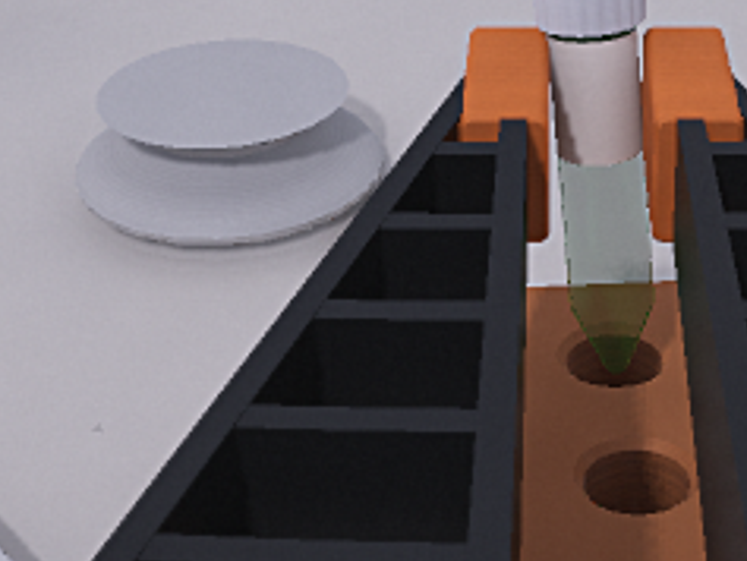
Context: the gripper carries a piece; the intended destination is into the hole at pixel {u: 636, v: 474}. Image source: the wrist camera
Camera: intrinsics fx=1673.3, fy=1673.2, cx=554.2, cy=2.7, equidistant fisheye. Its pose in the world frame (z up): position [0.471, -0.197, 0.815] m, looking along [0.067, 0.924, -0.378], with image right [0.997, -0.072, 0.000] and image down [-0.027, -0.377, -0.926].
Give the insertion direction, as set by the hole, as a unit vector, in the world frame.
[0.00, 0.00, -1.00]
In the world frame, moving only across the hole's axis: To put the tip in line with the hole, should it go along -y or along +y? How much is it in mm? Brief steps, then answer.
Move right ≈ 2.6 mm, along [0.99, -0.12, 0.00]
Move farther from the camera ≈ -16.8 mm, along [0.12, 0.99, 0.00]
y: 2.6 × -0.12 + -16.8 × 0.99 = -16.9 mm
Answer: -y, 16.9 mm
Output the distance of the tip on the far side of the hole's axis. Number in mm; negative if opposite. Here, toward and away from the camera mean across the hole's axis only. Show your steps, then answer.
Tip at (616, 368), hole at (636, 474)
Gap along the axis ≈ 3.0 mm
Pushed straight in, it lands at (616, 388)
Its miss has a component of 85.8 px farther from the camera
Scale that way ≈ 5.12 px/mm
Offset = 85.8 / 5.12 = 16.8 mm
Answer: 16.8
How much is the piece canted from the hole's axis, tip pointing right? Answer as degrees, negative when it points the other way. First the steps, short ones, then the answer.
Tip at (616, 368)
30 mm back along its center line: (599, 136)
If it were straight, that would be at (621, 144)
The difference has a component of 22.2 px left
At about 8.97 px/mm, that's 22.2 / 8.97 = 2.5 mm
Its rear end leans asin(2.5 / 30) = 5° that way, so its tip points right
Answer: 5
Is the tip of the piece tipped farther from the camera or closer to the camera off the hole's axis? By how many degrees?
closer, 5°
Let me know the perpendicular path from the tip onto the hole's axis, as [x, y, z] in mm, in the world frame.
[0.5, -17.0, 0.0]
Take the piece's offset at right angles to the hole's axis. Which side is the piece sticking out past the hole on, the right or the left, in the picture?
left
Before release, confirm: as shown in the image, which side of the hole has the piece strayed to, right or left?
Left
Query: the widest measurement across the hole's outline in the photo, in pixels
108 px
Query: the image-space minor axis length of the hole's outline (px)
66 px
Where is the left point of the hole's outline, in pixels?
(583, 473)
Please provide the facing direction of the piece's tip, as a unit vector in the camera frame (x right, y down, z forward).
[0.08, 0.95, 0.29]
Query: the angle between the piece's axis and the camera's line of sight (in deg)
60°
